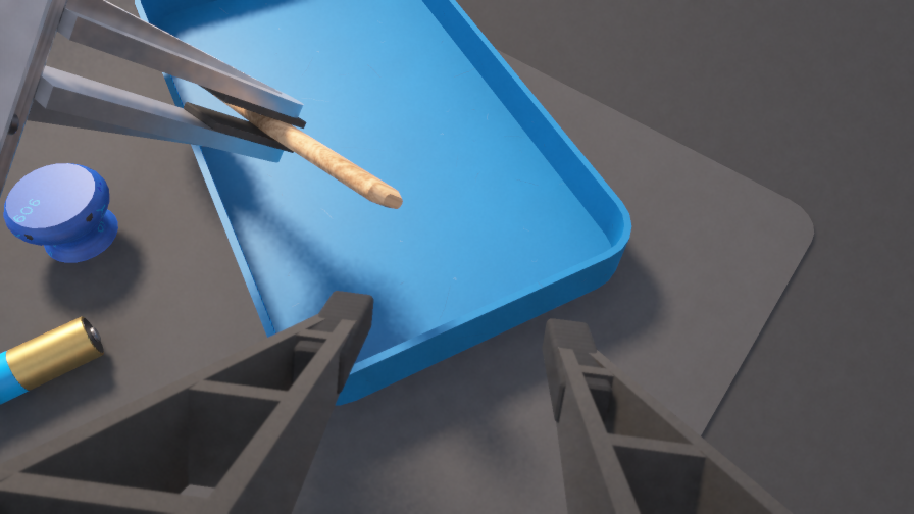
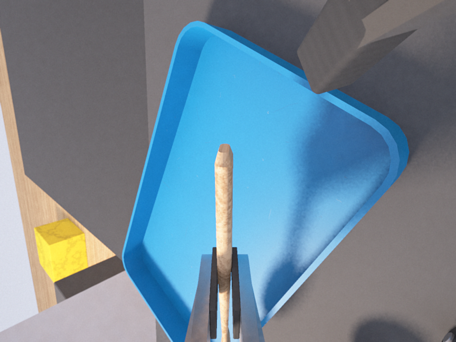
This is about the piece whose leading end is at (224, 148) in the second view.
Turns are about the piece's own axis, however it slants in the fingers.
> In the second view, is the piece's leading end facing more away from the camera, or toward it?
toward

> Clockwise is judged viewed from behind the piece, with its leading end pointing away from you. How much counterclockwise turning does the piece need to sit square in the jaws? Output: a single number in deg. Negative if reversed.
-4.8

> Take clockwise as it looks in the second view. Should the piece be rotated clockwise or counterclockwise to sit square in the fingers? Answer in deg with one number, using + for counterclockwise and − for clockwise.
4.8

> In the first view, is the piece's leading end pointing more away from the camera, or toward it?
toward

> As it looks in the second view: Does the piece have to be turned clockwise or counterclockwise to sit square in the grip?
counterclockwise
